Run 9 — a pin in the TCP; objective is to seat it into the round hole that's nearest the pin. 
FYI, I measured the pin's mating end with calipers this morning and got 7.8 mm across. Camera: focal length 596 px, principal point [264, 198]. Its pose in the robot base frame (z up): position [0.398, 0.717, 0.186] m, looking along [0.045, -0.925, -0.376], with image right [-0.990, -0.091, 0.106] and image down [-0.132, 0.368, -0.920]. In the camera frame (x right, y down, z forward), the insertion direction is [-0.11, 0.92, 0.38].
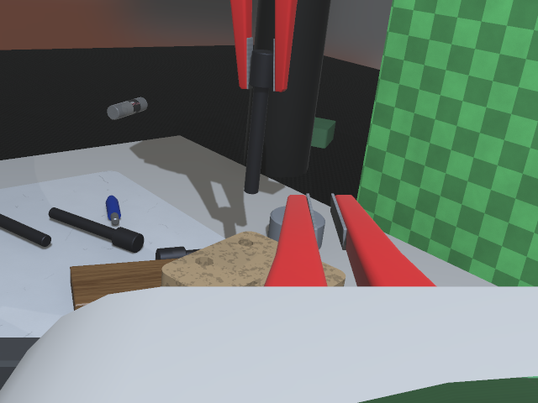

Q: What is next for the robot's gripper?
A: It's lined up and straight, so guide it straight in.
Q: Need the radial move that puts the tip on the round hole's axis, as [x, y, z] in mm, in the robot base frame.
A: [0.0, 0.0, 0.0]
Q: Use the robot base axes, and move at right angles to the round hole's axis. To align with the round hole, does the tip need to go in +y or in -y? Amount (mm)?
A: 0 mm
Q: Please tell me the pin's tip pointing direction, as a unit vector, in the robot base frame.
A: [-0.01, 0.00, -1.00]
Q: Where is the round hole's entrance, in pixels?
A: [245, 242]
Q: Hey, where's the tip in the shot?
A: [251, 191]
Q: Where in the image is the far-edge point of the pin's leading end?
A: [251, 189]
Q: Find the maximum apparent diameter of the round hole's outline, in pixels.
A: 15 px
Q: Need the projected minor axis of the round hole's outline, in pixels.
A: 7 px
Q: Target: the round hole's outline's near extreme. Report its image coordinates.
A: [245, 246]
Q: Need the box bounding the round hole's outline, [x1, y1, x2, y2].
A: [238, 239, 253, 246]
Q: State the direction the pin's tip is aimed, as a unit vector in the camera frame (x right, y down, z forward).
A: [-0.10, 0.92, 0.37]
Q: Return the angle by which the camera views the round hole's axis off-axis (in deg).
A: 63°
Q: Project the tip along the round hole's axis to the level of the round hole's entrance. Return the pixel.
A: [245, 242]
